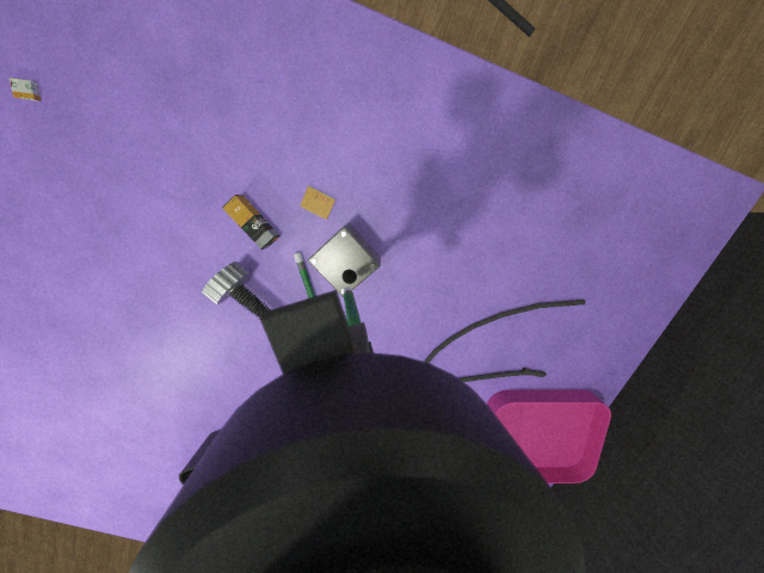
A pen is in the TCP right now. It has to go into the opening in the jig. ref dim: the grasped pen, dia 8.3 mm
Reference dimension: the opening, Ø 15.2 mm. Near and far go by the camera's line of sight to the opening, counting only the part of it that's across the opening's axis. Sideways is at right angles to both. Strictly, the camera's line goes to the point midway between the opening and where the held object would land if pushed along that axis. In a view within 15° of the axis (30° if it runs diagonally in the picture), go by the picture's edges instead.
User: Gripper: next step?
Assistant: Tilt the pen's back end 8° left and 7° away from the camera, pivoting on its leading end. Move the pen 3.7 mm left. Then guide it straight in.
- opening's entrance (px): (349, 276)
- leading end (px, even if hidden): (347, 291)
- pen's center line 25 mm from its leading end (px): (349, 299)
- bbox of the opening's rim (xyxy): [341, 269, 356, 283]
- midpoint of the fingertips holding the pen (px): (357, 337)
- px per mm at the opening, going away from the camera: 1.0
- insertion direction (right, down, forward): [0.00, -0.29, 0.96]
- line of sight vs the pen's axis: 15°
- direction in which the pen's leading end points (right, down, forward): [-0.17, -0.24, 0.96]
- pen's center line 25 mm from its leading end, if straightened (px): (343, 301)
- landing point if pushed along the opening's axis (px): (352, 279)
